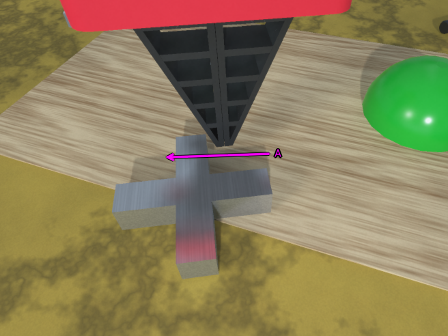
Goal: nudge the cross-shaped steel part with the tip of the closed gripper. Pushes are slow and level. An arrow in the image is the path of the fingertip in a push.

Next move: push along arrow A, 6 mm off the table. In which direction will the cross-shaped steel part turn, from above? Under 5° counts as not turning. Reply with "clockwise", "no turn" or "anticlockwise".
anticlockwise
